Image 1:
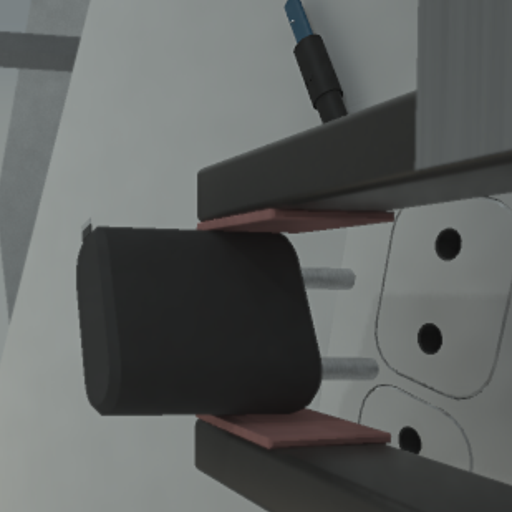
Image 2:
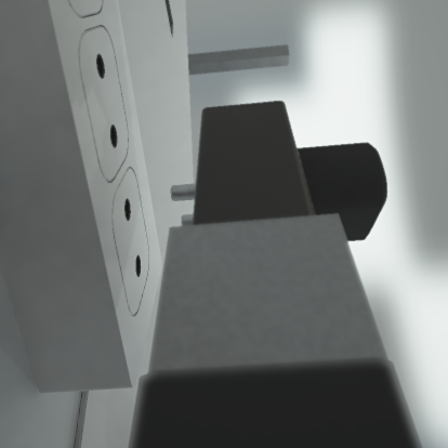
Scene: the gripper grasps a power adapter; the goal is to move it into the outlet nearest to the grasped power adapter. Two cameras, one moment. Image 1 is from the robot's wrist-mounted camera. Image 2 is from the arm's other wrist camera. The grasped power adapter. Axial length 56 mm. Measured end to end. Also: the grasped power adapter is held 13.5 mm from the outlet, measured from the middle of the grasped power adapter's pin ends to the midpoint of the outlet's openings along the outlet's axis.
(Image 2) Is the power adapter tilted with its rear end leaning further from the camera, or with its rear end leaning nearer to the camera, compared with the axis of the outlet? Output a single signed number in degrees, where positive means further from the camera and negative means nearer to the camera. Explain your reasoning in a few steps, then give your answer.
Tip at [177, 208]
50 mm back along its center line: [349, 194]
If it were straight, that would be at [350, 194]
The difference has a component of 0.6 px further from the camera
At about 0.82 px/mm, that's 0.6 / 0.82 = 0.7 mm
Its rear end leans asin(0.7 / 50) = 1° that way, so its tip points nearer to the camera
Final answer: 1

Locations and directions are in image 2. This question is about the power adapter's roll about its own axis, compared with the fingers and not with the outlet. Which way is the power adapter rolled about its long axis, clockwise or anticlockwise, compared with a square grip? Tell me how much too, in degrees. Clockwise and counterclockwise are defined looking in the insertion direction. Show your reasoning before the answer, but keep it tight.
Across its tip, its midline runs from [176, 215] to [177, 202]
Square in the fingers, that would run from [176, 213] to [177, 203]
So it's rolled about 23° anticlockwise
Final answer: Anticlockwise, 23 degrees

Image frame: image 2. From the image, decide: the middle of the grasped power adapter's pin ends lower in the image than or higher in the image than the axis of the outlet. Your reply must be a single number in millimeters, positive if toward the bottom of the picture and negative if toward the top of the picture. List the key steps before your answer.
Tip at [177, 208], outlet at [133, 238]
Gap along the axis ≈ 13.5 mm
Pushed straight in, it lands at [131, 212]
Its miss has a component of 26.3 px toward the top of the picture
Scale that way ≈ 3.51 px/mm
Offset = 26.3 / 3.51 = 7.5 mm
Final answer: -7.5

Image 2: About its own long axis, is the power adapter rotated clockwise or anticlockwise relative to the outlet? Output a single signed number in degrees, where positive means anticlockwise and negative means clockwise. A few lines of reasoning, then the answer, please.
Across its tip, its midline runs from [176, 215] to [177, 202]
Matched to the outlet, that would run from [176, 212] to [177, 205]
So it's rolled about 35° anticlockwise
Final answer: 35
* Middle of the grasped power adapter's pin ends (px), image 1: [361, 322]
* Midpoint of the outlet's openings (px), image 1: [438, 292]
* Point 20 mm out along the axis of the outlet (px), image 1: [346, 291]
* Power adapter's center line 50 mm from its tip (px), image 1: [120, 319]
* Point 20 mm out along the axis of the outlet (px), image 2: [201, 233]
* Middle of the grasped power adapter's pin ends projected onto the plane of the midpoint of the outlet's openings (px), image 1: [421, 322]
